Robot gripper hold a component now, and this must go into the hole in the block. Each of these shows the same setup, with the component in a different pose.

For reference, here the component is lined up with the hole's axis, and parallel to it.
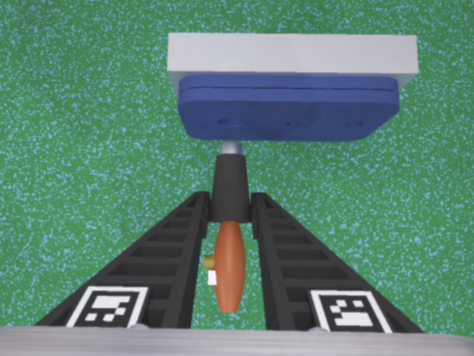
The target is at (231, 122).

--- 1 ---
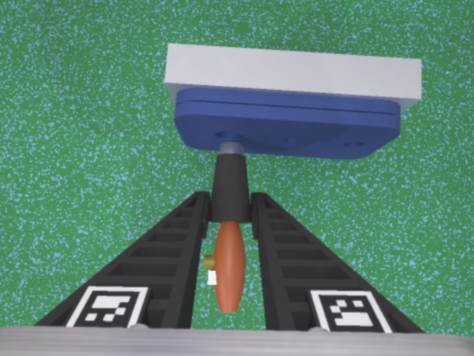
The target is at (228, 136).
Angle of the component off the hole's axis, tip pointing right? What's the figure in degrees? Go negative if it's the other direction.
-3.2
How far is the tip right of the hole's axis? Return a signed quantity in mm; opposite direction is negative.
1
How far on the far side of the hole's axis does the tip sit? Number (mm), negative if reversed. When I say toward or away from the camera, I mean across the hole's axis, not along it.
2
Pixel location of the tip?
(231, 144)
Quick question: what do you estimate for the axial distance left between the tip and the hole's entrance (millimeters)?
4

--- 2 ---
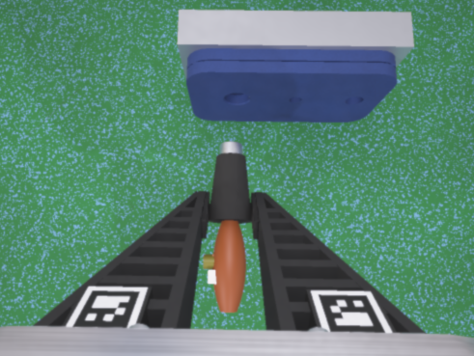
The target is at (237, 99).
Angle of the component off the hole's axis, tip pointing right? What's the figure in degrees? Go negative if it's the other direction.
0.0
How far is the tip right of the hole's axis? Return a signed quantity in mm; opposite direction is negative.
-2
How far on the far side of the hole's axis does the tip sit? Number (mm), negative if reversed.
-4
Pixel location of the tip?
(231, 145)
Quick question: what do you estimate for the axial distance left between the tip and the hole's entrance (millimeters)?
25

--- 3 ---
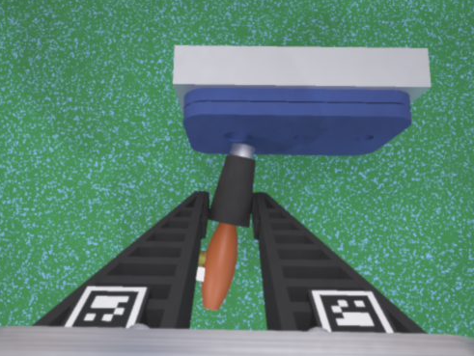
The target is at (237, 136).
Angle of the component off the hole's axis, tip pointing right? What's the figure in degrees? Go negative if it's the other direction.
10.8
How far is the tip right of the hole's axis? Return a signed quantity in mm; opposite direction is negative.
3
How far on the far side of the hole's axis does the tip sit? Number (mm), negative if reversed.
0
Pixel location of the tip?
(243, 145)
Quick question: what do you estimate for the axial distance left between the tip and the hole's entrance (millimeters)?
4

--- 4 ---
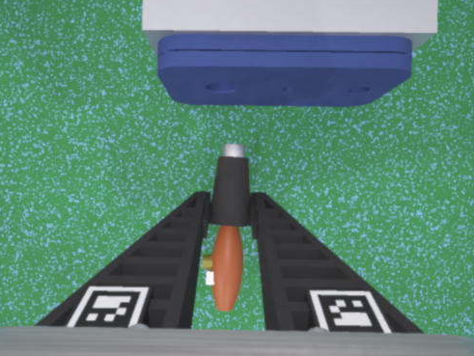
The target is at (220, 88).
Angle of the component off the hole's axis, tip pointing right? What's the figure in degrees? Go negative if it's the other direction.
2.4
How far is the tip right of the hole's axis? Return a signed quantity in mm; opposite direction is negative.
6
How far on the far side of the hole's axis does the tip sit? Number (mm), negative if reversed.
13
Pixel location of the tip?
(234, 145)
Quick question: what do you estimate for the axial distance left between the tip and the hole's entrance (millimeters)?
22

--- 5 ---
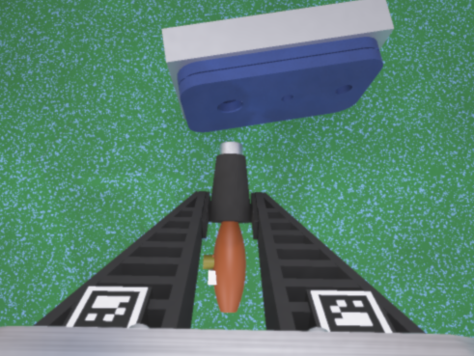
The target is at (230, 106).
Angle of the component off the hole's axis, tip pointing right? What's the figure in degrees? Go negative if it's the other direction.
10.1
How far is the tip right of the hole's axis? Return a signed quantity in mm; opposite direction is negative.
-3
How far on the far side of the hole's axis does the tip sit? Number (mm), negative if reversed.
-7
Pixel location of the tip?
(231, 144)
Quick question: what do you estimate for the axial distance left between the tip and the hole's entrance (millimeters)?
23

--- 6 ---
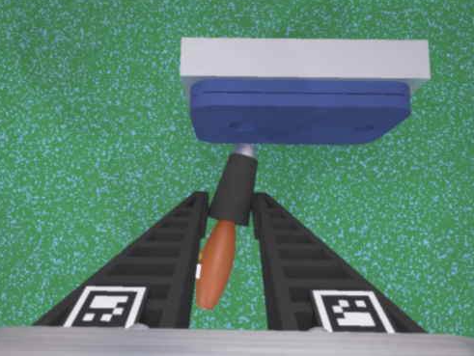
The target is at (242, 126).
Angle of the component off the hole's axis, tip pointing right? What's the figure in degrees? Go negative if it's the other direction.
13.8
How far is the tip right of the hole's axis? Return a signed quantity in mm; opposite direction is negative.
2
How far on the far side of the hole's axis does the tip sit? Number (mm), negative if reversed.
-1
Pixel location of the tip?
(246, 146)
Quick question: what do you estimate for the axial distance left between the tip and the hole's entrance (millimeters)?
10

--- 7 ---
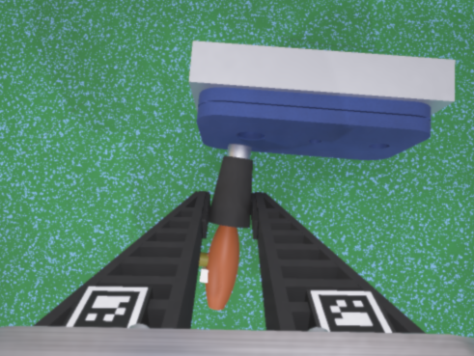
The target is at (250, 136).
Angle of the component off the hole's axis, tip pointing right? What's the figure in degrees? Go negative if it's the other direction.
4.0
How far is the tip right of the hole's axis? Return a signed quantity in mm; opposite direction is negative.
-5
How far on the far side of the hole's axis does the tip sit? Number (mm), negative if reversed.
1
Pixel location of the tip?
(240, 145)
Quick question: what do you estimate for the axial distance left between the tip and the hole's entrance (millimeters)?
4
